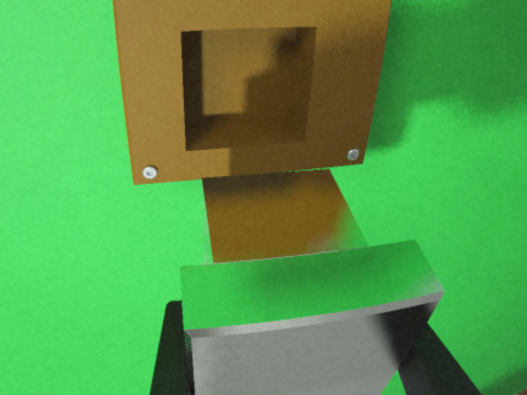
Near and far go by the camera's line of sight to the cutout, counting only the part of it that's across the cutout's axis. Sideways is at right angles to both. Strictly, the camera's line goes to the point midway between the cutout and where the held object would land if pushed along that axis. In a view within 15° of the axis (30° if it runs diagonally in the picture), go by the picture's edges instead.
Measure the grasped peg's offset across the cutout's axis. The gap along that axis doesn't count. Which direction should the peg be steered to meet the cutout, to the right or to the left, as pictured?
It should be steered to the right.
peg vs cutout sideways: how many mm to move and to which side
9.3 mm, right
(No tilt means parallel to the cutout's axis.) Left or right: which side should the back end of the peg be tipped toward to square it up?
Right
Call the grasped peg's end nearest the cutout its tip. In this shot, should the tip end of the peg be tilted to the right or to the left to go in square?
It should be tilted to the left.
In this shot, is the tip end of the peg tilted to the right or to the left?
It's tilted to the right.
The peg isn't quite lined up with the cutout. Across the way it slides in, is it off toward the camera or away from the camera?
away
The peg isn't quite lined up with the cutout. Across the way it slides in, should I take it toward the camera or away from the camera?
toward
